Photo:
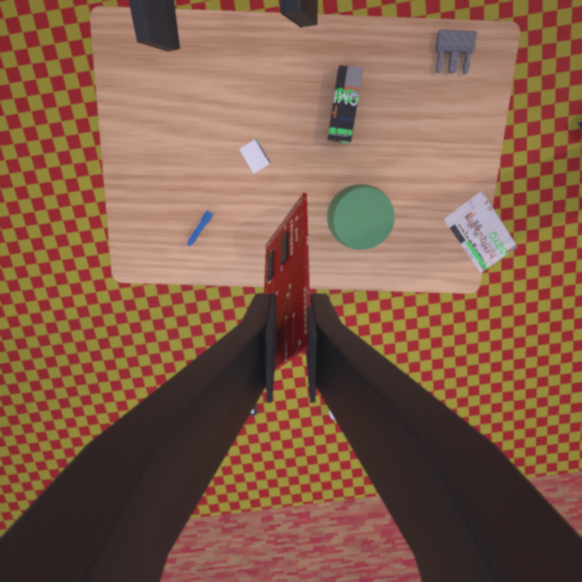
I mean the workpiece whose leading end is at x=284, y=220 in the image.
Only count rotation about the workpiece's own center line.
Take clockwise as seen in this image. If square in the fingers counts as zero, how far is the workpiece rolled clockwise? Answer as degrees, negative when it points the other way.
26
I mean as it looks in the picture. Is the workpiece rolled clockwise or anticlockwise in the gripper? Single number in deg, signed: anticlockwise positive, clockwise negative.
-26
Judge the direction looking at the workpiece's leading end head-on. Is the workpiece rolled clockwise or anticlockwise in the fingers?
Anticlockwise
